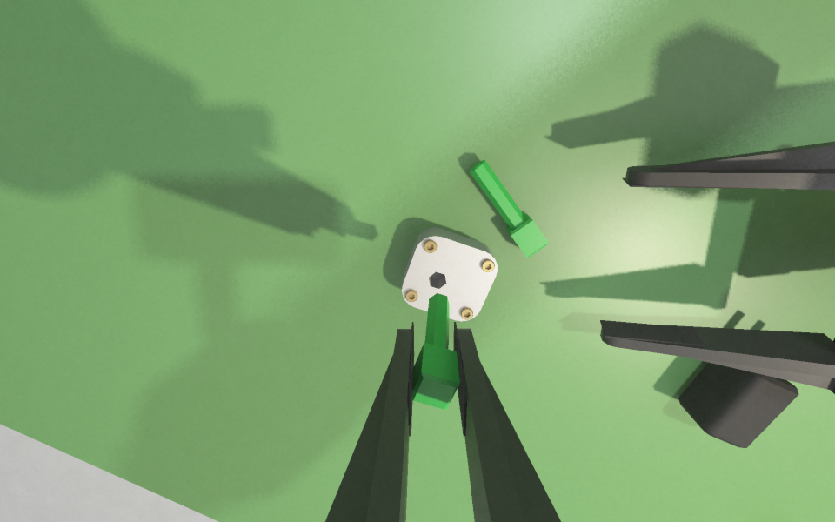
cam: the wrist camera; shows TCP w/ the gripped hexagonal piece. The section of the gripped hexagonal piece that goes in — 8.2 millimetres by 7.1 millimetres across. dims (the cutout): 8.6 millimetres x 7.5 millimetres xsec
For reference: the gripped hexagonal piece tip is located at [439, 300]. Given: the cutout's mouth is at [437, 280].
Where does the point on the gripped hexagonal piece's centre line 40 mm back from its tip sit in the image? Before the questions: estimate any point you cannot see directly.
[435, 377]
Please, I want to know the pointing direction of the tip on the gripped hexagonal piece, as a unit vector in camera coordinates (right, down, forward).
[0.08, -0.48, 0.87]
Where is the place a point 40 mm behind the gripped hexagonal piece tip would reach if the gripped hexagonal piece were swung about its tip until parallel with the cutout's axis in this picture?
[444, 362]
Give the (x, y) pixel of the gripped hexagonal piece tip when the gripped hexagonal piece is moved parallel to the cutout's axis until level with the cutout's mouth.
[436, 273]
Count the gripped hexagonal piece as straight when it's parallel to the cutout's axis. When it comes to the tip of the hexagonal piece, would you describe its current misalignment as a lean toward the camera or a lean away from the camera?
Toward
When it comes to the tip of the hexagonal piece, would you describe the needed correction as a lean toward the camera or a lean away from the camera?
Away
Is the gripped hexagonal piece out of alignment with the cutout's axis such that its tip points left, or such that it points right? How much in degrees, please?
right, 4°
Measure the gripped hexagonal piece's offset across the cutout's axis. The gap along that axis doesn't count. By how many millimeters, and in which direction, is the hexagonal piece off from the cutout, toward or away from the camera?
3.6 mm toward the camera
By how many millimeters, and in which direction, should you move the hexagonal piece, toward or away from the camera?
3.6 mm away from the camera
